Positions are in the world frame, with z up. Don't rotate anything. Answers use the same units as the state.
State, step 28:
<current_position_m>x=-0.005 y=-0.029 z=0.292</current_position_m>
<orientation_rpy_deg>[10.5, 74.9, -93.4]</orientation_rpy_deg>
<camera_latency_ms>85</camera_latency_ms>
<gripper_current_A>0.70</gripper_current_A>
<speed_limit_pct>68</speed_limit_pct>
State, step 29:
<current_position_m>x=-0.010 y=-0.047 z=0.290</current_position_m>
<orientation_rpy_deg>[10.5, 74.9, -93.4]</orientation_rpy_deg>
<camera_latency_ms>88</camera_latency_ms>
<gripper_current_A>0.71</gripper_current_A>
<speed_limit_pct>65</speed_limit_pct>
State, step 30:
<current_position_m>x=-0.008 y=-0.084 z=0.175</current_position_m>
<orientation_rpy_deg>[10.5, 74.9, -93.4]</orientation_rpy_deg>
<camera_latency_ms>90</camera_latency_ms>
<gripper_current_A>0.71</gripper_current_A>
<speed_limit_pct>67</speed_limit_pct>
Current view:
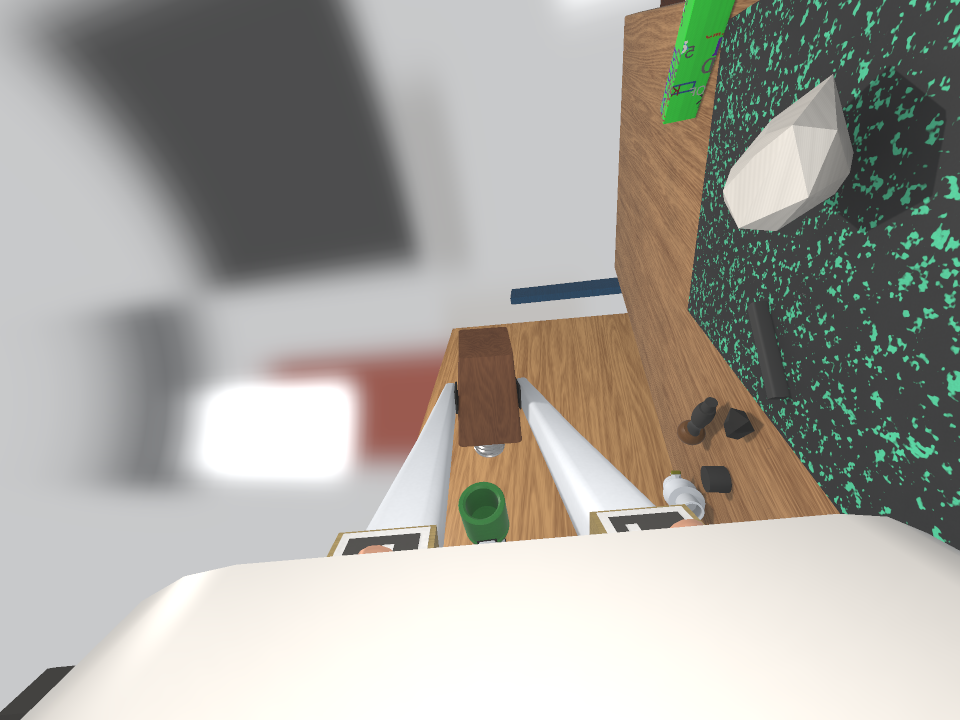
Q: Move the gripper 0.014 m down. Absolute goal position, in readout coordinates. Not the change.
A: x=-0.008 y=-0.084 z=0.161
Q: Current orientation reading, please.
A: [10.5, 74.9, -93.4]
